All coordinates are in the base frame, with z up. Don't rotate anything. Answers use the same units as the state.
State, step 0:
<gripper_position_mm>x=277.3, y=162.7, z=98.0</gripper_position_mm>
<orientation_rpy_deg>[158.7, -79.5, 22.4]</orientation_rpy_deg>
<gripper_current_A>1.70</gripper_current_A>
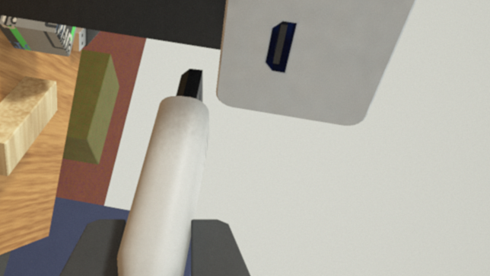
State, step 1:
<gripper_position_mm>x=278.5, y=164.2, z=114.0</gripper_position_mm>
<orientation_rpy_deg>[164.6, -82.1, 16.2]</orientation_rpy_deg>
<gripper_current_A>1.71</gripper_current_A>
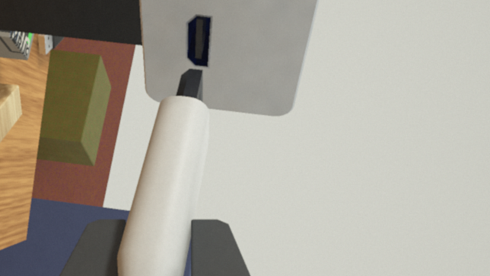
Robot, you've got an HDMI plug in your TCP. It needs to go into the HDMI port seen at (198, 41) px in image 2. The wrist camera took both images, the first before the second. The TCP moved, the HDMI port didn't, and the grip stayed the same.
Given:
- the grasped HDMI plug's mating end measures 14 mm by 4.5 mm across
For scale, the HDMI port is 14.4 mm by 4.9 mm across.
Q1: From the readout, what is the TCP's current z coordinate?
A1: 114.0
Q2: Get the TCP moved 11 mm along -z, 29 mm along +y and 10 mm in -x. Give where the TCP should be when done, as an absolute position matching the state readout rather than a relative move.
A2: x=268.5, y=193.2, z=103.0
